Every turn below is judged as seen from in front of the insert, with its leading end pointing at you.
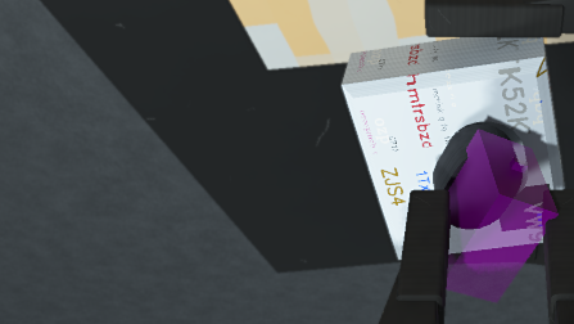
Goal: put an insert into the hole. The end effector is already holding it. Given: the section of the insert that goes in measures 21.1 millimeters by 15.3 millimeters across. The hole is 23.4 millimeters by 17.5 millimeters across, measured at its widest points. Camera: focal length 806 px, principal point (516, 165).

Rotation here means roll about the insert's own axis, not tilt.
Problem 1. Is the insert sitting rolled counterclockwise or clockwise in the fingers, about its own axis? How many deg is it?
Counterclockwise, 29°
